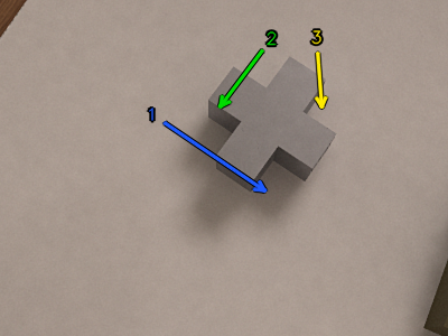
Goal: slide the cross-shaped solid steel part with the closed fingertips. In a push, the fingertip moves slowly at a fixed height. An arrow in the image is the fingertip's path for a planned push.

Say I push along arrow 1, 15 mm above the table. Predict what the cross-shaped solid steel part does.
It slides, and turns counterclockwise by about 45° (seen from above).

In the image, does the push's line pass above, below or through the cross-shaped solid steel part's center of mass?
Below it

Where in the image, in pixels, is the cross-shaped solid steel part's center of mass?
(269, 125)

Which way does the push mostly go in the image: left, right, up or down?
right

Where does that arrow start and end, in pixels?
From (165, 123) to (264, 190)
